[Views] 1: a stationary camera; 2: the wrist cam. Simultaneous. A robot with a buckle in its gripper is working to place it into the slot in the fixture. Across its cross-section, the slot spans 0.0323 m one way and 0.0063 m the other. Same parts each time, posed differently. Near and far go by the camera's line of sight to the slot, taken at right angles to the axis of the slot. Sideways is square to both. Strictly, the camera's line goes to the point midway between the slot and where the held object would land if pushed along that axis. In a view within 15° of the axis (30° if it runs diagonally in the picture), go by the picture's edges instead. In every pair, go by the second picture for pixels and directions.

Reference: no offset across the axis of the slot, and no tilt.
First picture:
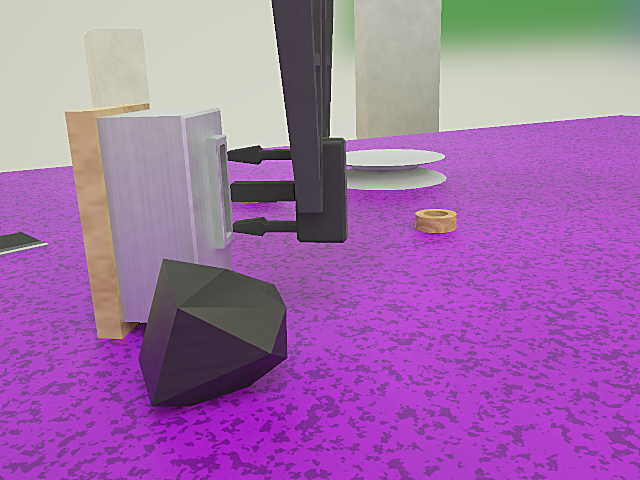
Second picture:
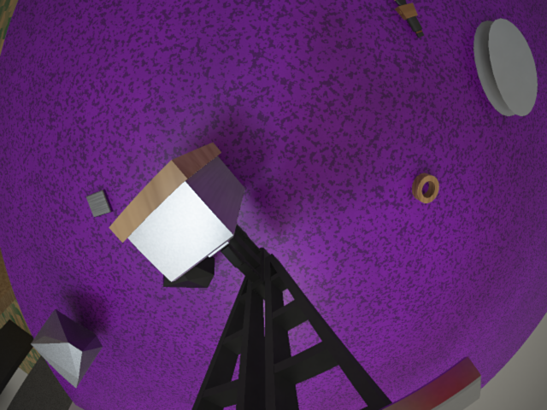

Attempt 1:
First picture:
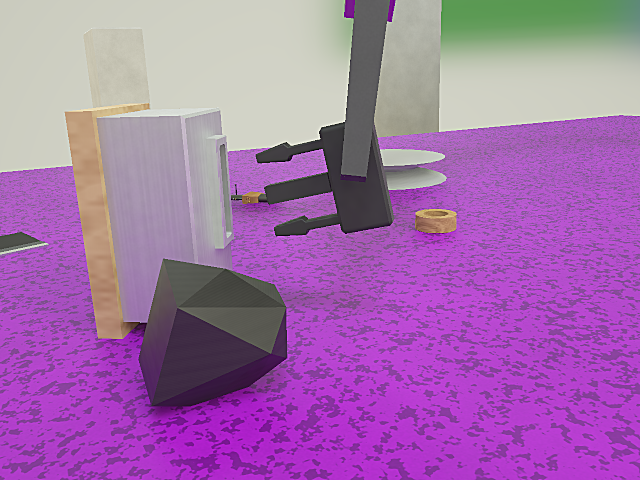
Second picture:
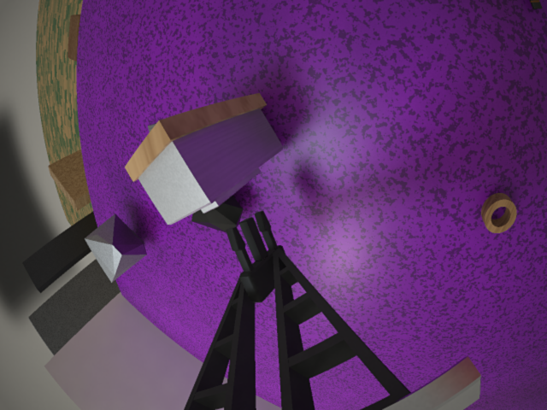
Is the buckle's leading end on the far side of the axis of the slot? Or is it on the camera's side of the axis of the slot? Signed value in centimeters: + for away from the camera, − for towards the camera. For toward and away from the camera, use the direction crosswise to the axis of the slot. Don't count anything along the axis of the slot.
0.34
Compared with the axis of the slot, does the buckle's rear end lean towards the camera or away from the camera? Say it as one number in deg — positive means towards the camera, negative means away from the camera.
6
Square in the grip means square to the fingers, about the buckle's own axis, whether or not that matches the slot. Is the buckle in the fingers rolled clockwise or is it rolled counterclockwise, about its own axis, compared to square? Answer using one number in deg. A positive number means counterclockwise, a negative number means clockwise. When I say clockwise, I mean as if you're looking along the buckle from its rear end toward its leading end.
25
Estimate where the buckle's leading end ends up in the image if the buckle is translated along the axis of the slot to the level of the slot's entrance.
[229, 193]

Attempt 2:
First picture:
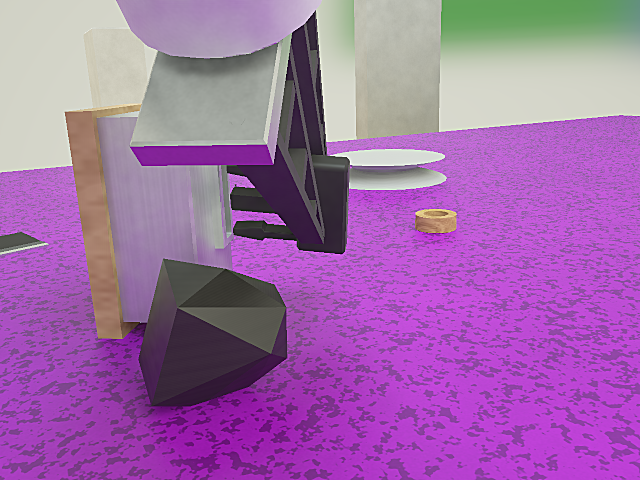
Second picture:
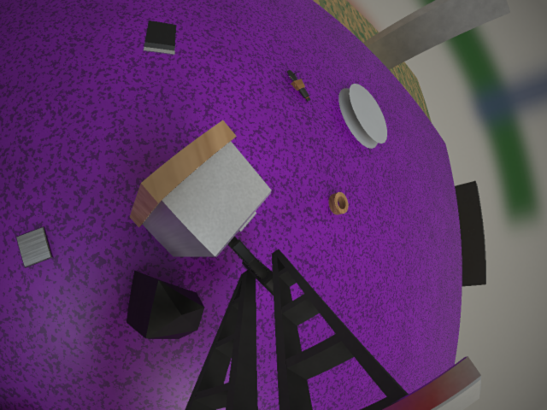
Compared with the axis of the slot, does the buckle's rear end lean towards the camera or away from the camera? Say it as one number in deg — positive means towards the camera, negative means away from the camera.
-5
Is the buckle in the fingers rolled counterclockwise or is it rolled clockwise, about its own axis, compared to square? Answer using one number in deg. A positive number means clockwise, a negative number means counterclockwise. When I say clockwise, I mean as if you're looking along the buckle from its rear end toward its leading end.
25
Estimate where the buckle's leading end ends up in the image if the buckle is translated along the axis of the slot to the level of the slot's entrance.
[224, 232]

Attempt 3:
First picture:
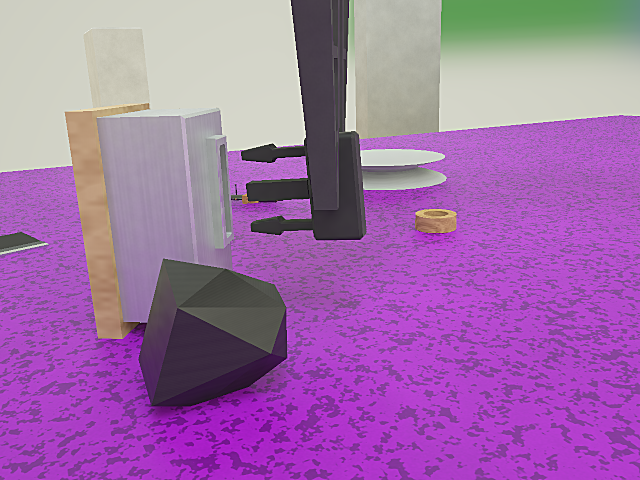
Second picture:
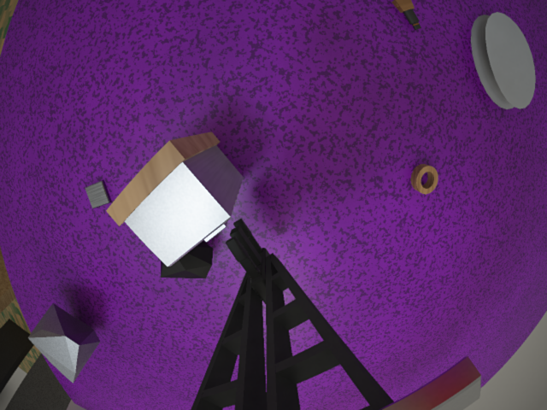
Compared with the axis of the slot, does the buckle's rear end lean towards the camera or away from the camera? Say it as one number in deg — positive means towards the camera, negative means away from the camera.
1
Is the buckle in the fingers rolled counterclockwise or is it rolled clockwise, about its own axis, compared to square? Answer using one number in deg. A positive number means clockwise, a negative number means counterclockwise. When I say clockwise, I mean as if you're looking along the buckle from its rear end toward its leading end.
0
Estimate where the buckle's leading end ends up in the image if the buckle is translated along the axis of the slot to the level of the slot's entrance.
[223, 217]

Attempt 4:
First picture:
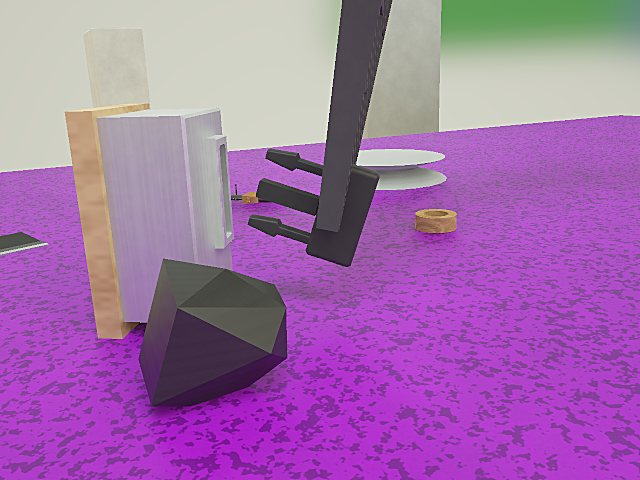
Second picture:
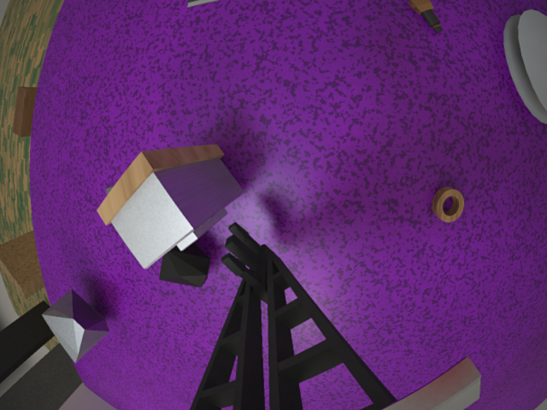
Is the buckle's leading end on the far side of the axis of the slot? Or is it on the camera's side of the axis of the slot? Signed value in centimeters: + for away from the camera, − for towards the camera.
-0.37
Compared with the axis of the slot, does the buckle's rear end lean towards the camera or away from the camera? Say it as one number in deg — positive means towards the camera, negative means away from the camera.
-16
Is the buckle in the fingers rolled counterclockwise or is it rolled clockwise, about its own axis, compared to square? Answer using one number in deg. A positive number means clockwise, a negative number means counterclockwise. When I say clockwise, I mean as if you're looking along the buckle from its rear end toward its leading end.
-8
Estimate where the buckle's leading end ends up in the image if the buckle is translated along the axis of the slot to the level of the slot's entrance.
[216, 223]

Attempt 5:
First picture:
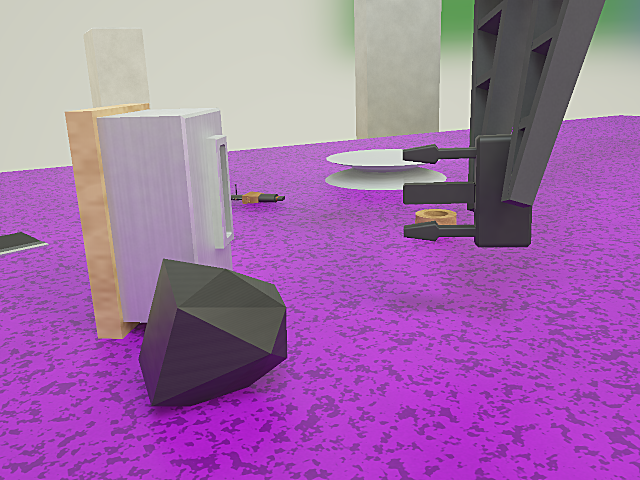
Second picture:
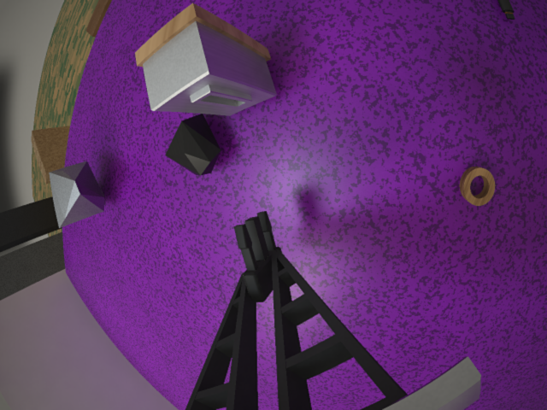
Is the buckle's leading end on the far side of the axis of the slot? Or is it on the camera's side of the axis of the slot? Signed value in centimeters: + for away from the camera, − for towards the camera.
0.27
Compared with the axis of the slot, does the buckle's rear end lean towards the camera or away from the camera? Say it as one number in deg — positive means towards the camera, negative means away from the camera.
0
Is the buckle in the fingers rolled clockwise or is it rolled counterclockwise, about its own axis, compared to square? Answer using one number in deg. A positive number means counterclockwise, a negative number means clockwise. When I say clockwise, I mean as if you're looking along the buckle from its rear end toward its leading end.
17
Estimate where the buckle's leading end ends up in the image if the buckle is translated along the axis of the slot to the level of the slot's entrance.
[218, 105]
